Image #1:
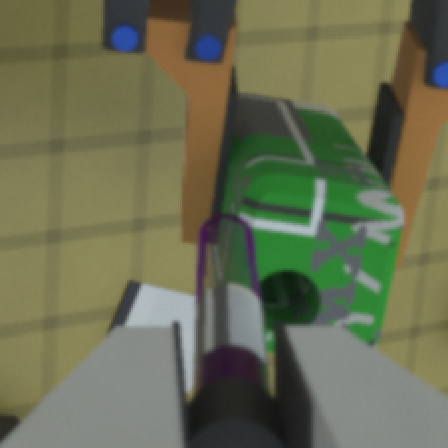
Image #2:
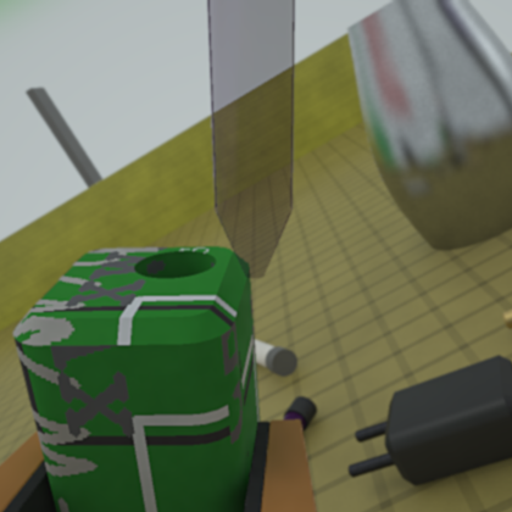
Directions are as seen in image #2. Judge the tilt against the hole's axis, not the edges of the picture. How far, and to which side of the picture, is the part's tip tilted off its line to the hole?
3.0° to the left
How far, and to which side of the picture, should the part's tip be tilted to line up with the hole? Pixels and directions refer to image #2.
3.0° to the right
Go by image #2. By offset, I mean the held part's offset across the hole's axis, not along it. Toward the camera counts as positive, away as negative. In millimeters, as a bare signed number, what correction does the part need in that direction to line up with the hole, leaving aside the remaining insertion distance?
-15.1
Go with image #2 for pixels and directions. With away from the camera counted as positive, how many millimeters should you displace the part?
15.1 mm
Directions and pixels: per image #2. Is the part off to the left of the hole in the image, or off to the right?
It's off to the right.
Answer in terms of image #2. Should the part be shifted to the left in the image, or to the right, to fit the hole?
It should be shifted to the left.
